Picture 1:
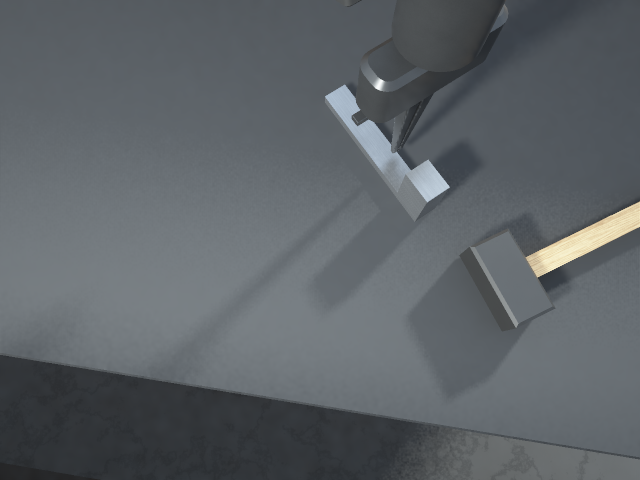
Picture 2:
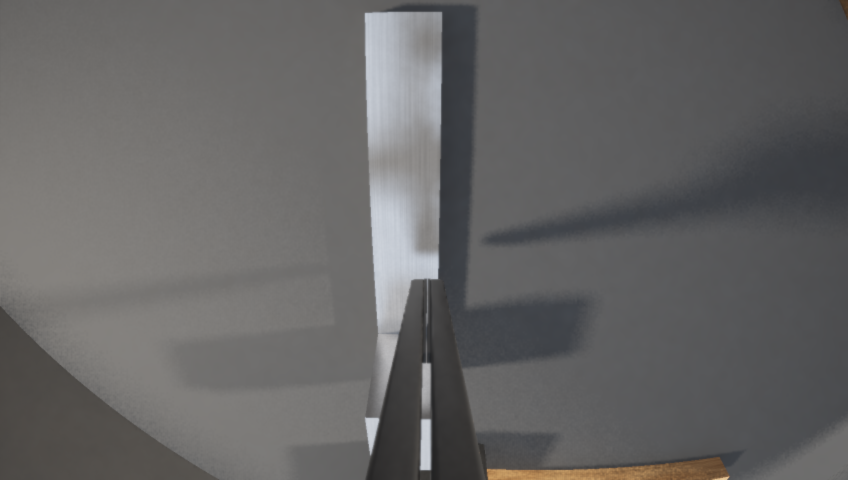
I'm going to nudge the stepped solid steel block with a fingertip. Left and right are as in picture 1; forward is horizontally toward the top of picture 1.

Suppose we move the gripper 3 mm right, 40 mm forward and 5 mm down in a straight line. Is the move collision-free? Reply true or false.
true
